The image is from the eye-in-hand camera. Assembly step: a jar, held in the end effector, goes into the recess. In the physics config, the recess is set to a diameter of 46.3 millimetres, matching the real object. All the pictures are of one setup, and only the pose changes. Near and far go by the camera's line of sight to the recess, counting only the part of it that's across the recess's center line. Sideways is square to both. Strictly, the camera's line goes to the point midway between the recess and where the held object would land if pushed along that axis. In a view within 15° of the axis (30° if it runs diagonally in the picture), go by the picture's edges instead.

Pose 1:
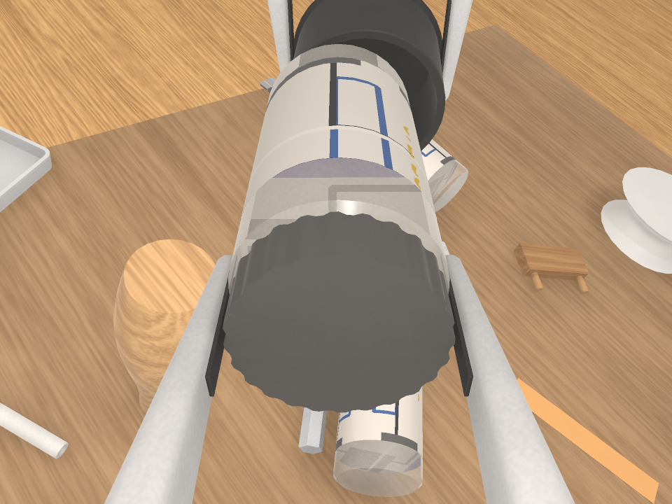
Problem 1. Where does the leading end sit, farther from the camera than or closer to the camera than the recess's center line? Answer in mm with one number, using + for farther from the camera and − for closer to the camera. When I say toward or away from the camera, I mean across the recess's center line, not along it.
0.6

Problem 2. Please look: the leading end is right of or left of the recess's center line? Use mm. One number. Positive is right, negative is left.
-8.2

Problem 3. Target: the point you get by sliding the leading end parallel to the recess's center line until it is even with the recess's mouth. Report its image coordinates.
[339, 107]

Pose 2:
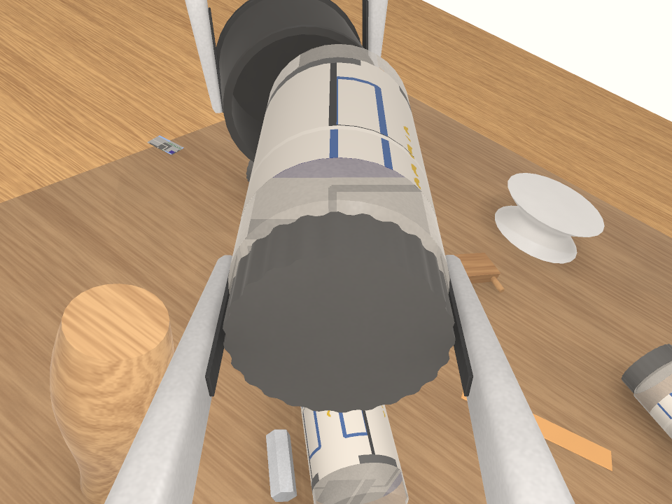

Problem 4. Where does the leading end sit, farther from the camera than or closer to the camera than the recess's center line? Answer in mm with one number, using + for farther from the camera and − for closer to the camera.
4.1

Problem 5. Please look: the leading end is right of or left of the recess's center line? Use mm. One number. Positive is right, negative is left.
9.4

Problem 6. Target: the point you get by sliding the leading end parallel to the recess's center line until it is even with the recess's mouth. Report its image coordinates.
[335, 106]

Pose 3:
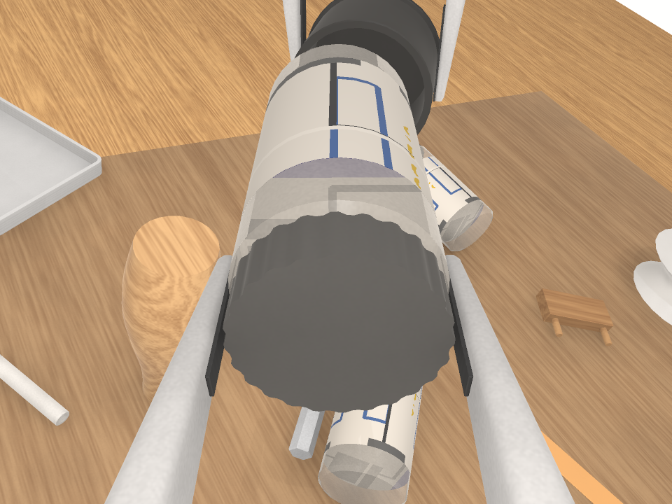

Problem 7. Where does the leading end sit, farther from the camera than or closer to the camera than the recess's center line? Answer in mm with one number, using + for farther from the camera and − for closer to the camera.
-2.2

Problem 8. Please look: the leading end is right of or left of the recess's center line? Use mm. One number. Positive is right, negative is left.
-4.0

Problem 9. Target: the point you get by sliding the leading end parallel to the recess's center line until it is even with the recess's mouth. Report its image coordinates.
[350, 85]

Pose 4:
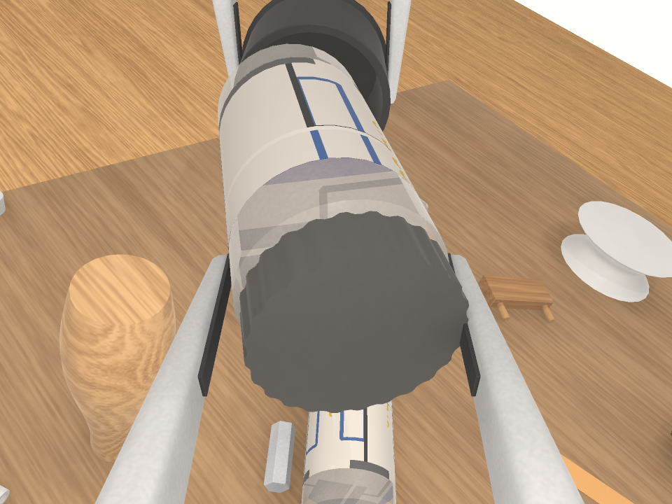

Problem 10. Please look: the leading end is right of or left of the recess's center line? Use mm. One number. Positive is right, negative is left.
-6.8

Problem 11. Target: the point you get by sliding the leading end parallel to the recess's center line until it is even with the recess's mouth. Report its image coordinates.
[290, 103]

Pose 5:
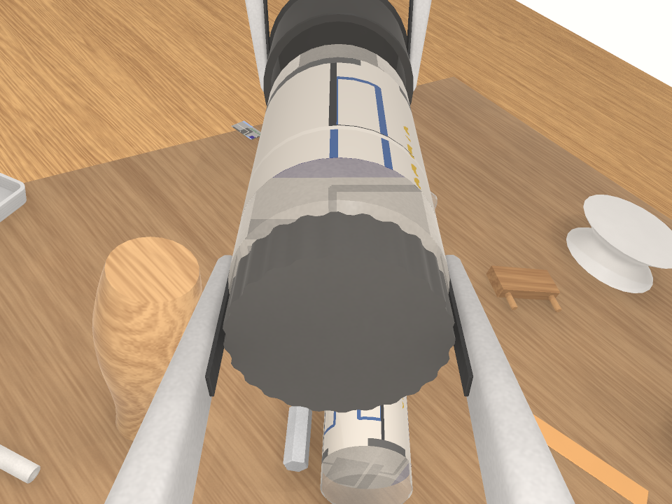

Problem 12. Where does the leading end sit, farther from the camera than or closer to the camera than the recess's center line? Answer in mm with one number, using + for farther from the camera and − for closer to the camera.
0.0

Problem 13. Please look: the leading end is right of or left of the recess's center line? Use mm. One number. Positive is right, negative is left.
0.0

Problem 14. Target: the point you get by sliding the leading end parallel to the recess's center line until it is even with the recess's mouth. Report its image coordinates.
[338, 91]
